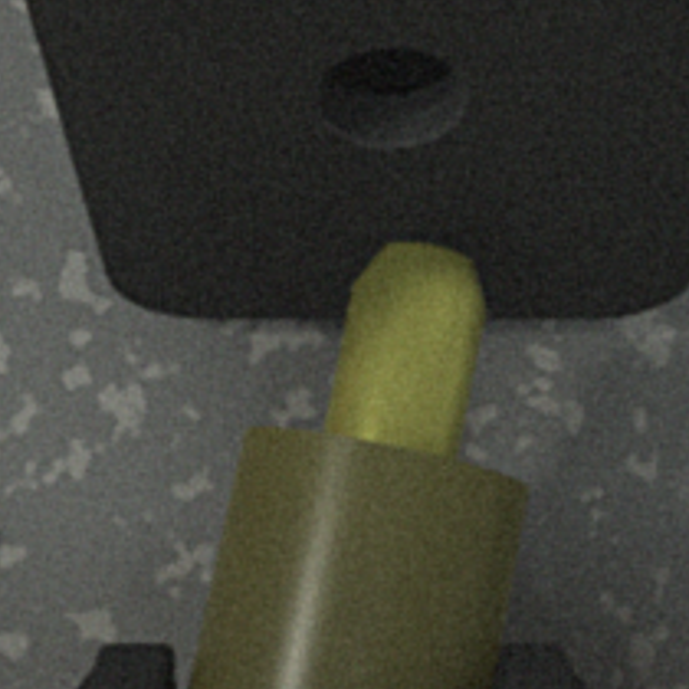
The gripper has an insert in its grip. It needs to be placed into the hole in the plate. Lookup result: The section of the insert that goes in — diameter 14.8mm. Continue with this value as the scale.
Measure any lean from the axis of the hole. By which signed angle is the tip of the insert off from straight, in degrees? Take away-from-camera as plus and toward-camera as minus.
-17°
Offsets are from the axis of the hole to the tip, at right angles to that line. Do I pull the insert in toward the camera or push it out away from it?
Pull it in toward the camera, 9.9 mm.
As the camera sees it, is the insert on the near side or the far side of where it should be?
the far side
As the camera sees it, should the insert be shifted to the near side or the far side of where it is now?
the near side
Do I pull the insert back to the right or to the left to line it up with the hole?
left
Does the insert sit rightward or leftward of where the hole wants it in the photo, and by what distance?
Rightward, 3.7 mm
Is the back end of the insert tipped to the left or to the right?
left
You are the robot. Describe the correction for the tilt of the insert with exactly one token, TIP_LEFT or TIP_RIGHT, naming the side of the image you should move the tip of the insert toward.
TIP_LEFT
